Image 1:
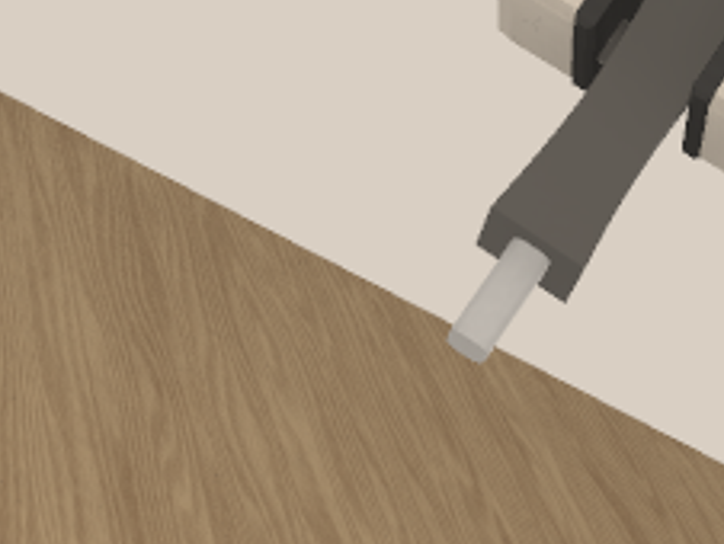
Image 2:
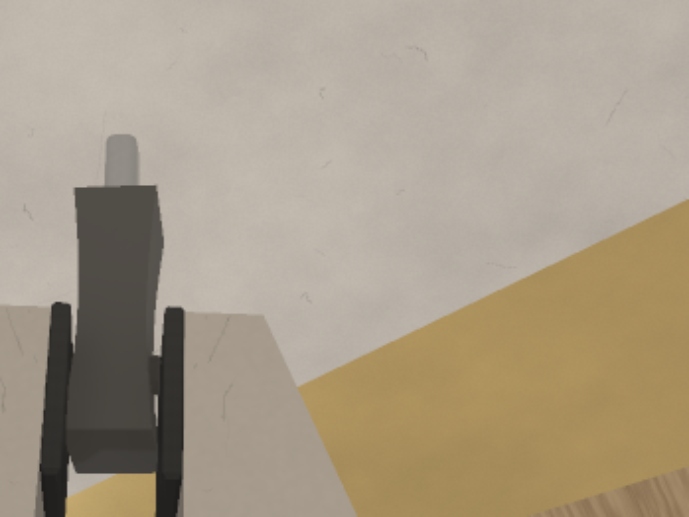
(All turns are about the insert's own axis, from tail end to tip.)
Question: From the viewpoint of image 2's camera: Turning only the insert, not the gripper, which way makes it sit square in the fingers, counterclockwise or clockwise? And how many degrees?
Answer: Clockwise, 6 degrees
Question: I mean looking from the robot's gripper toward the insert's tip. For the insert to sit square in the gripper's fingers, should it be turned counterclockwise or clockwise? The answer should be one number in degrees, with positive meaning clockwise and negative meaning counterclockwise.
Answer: 6
